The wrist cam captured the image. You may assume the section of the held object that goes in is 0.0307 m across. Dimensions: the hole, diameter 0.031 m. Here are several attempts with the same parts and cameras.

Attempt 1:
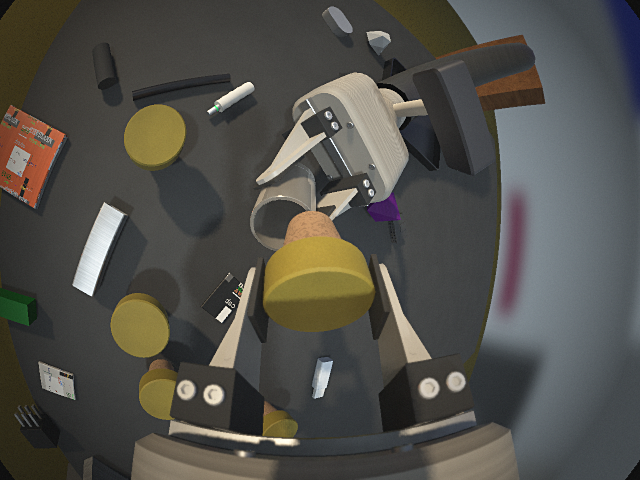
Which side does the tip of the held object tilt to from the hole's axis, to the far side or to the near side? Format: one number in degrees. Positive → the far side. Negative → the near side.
-4
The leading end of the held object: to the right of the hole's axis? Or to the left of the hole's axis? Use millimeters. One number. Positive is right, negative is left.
14.6
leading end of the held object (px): x=310, y=230
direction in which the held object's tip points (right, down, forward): [-0.10, -0.65, 0.75]
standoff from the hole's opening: 1.5 mm

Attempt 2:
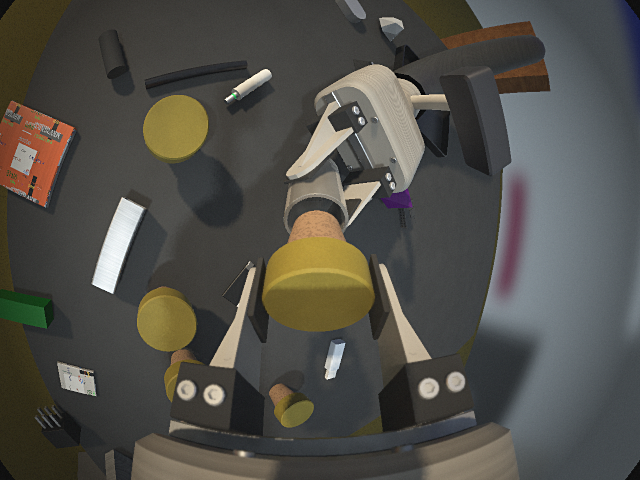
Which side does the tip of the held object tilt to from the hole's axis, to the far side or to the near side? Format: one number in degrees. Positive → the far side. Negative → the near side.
0
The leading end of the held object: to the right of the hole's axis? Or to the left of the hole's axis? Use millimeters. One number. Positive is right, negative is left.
0.0
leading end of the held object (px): x=316, y=229
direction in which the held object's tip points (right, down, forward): [-0.03, -0.66, 0.75]
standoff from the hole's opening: 6.8 mm
